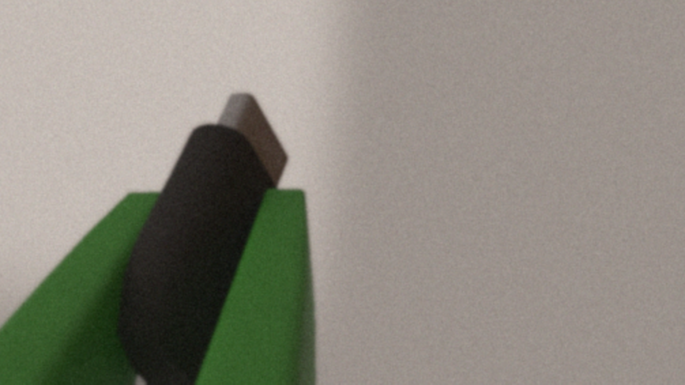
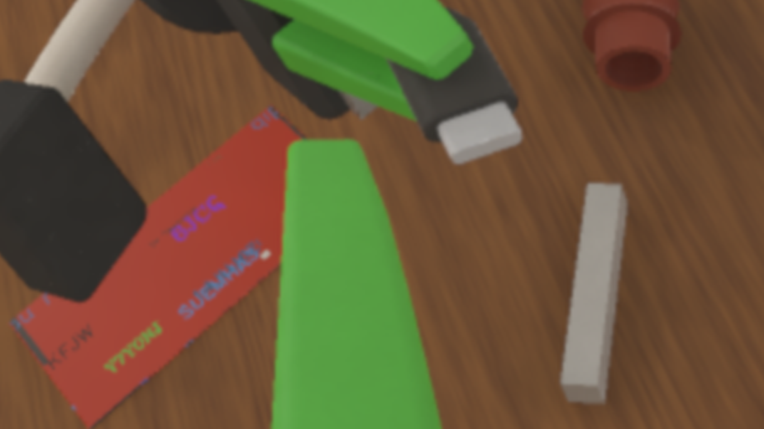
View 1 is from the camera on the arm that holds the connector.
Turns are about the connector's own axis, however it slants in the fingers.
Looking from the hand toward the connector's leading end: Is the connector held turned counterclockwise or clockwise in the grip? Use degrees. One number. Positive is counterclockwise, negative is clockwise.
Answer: 16
